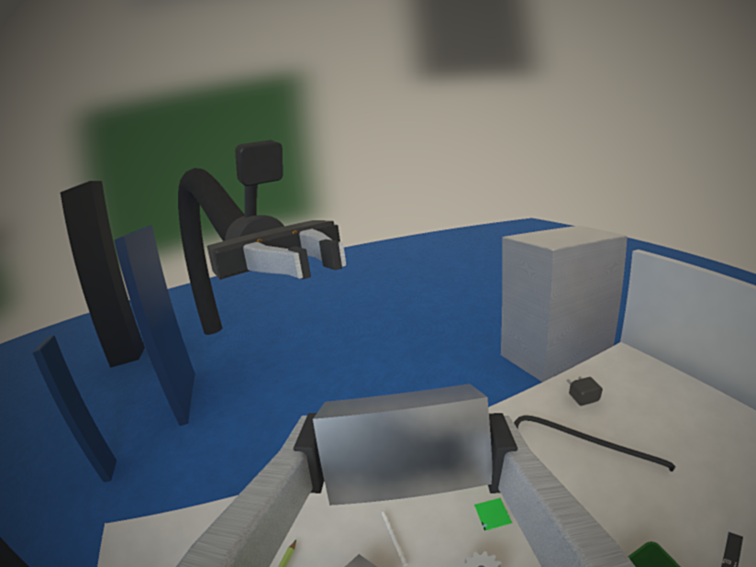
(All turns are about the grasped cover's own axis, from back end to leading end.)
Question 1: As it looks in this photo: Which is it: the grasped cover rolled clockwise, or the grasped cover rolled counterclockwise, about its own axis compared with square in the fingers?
Counterclockwise

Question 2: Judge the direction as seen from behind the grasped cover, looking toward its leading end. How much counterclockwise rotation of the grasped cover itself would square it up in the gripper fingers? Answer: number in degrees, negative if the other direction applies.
-7

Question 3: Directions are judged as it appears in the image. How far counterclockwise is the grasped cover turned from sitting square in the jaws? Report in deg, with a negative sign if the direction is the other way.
+7

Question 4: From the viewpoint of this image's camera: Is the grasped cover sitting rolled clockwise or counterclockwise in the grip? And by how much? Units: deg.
7° counterclockwise
